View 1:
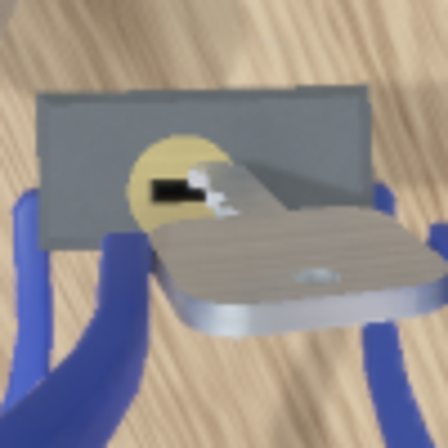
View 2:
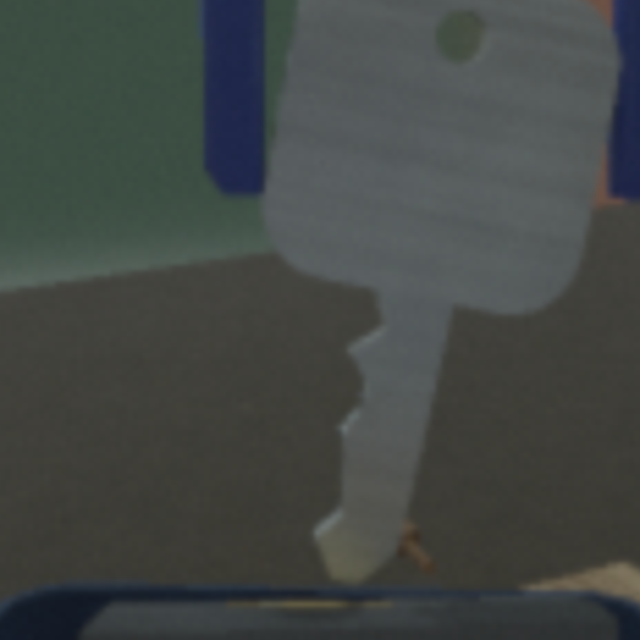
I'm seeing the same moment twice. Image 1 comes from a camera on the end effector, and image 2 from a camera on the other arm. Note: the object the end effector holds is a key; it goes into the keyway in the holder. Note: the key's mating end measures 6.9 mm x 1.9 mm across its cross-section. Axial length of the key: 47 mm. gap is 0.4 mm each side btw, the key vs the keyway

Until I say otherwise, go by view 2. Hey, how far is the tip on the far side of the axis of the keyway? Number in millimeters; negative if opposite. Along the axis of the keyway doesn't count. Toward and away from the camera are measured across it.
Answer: +2.7
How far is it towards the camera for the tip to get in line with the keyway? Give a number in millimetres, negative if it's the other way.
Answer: +2.7
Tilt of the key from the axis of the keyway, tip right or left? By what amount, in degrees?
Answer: Left, 13.4°
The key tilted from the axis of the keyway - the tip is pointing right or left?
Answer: Left
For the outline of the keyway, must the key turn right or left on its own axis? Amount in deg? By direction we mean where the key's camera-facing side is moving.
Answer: Left, 1.5°
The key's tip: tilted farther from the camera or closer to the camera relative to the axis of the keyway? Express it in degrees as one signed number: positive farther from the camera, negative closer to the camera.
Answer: +16.7
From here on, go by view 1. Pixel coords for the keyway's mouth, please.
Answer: (184, 191)
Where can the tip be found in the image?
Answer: (207, 168)
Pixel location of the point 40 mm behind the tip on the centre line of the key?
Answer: (309, 284)
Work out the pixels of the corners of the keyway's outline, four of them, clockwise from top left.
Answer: (150, 180), (217, 178), (217, 201), (150, 203)
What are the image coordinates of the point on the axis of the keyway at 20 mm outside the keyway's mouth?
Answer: (183, 186)
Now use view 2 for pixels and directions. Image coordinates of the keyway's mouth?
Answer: (310, 604)
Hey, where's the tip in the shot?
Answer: (343, 577)
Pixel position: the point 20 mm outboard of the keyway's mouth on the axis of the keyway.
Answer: (305, 343)
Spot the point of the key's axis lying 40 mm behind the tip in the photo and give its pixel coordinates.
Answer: (454, 65)
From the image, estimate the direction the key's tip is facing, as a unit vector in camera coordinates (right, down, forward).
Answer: [-0.18, 0.96, 0.20]
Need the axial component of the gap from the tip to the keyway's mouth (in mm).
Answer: 2.0 mm
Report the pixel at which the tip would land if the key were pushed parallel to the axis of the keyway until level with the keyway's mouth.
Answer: (343, 603)
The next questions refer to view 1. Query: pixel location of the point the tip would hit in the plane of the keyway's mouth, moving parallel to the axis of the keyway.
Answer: (207, 169)
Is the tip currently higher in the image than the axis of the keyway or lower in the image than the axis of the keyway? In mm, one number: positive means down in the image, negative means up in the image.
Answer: -2.5
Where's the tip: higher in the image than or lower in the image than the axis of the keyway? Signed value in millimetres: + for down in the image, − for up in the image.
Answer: -2.5
